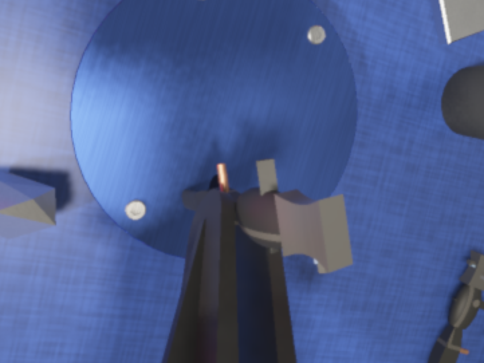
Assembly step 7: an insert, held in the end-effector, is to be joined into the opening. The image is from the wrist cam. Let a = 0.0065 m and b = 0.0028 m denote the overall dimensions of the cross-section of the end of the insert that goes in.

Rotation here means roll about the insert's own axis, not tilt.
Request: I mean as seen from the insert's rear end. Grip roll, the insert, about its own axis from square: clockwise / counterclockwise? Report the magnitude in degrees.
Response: Counterclockwise, 28 degrees
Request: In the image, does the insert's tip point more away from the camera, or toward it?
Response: Away
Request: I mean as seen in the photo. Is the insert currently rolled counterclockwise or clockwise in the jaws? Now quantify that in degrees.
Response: Counterclockwise, 28 degrees
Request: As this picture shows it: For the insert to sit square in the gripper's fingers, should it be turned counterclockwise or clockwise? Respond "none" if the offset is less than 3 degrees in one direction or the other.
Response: Clockwise
